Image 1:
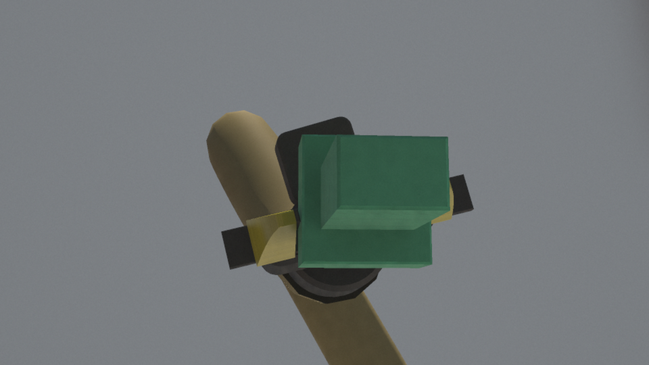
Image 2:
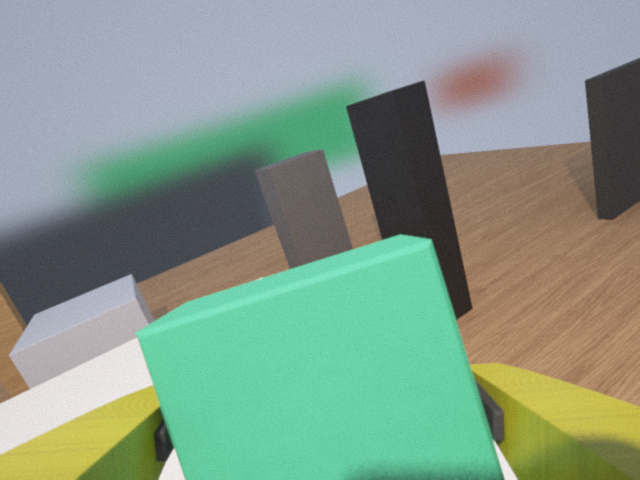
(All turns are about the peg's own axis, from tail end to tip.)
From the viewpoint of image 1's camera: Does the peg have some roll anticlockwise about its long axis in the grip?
no
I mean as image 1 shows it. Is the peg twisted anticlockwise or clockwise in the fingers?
clockwise
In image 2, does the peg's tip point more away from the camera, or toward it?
away
